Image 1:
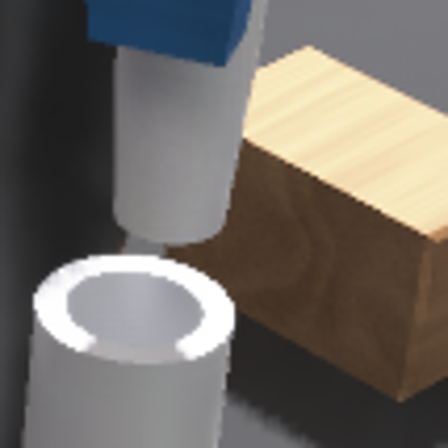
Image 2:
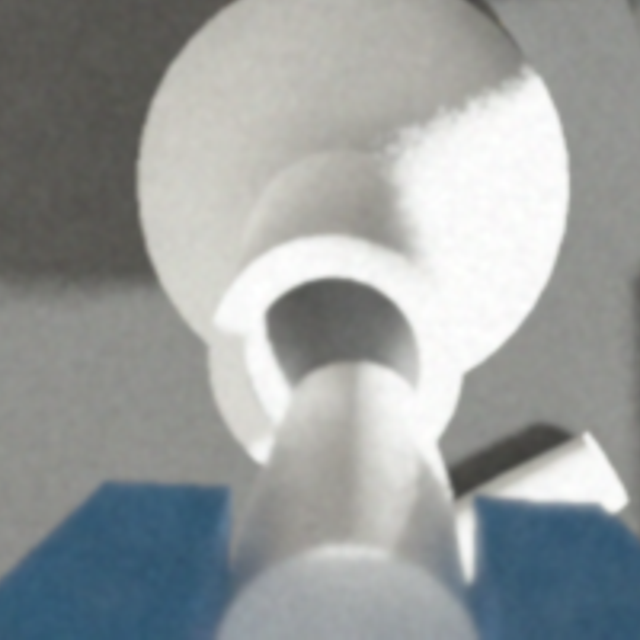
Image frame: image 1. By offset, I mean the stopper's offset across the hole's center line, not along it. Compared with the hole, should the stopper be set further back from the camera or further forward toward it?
Further forward
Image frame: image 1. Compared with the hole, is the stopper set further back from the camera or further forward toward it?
Further back
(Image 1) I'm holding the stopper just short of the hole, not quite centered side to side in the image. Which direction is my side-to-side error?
Rightward.
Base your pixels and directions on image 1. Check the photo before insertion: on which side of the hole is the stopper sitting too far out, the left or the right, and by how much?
The right, 2.1 mm
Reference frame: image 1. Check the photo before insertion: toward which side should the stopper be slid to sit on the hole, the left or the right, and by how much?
The left, 2.1 mm
